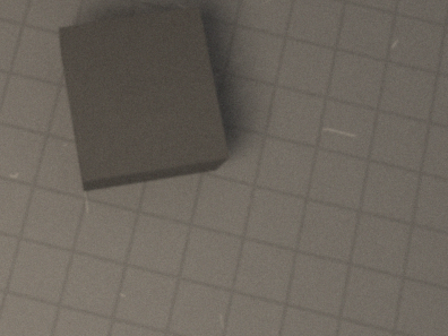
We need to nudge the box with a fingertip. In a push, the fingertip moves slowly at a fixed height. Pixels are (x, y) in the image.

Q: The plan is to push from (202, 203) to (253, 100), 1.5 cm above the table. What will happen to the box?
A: It slides, and turns counterclockwise by about 35° (seen from above).
